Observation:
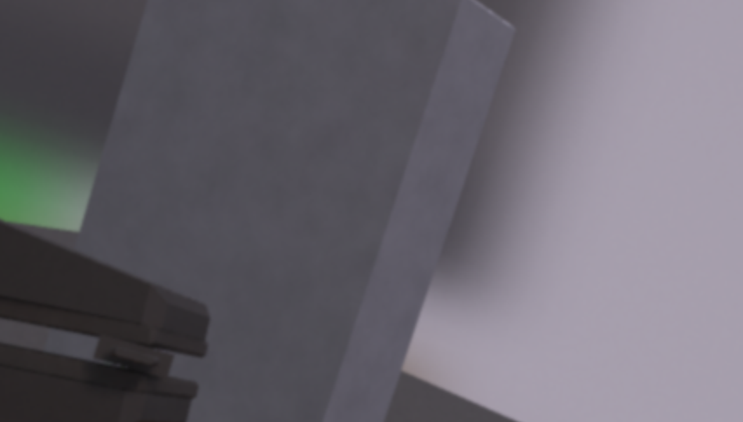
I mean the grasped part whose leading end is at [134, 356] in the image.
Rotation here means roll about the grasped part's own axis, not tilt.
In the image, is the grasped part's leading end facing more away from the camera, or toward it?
Toward
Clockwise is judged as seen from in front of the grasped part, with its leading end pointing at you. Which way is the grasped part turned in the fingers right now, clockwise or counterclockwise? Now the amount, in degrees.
4 degrees clockwise
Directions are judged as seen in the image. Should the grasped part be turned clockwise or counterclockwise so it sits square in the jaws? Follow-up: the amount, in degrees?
4 degrees counterclockwise
